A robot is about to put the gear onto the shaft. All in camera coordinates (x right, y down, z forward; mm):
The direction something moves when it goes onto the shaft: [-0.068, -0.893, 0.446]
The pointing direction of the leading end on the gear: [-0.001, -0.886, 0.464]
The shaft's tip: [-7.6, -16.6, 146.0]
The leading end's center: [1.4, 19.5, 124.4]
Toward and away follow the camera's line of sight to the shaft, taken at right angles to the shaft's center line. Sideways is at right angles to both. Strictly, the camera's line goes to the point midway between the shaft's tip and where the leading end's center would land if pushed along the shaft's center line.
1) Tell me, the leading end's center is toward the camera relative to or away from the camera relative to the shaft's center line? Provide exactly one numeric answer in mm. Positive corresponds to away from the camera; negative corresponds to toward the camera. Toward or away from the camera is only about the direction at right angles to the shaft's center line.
-3.1
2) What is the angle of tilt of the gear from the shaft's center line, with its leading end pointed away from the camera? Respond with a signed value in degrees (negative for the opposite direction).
1.2
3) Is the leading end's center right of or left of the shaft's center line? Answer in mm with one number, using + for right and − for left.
6.2
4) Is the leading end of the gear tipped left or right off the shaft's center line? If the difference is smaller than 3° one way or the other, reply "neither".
right
